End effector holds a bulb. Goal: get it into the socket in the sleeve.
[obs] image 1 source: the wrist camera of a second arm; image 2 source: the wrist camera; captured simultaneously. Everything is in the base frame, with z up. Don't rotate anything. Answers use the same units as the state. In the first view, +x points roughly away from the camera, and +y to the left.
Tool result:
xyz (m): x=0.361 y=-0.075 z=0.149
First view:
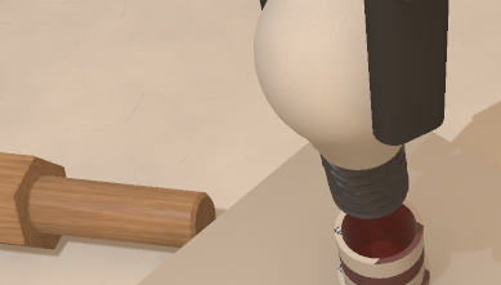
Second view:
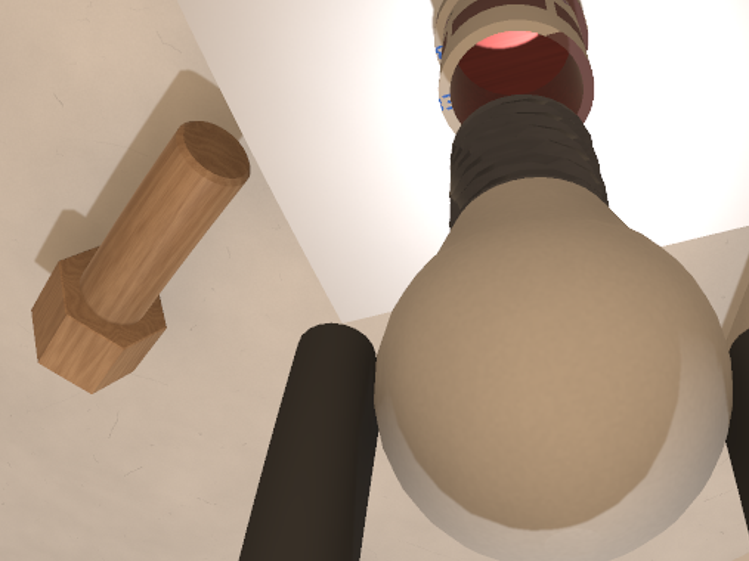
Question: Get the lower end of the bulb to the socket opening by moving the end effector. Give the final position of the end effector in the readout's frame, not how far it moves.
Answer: x=0.362 y=-0.076 z=0.127
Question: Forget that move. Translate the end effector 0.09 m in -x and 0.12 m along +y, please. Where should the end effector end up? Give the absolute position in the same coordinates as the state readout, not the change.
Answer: x=0.271 y=0.045 z=0.149
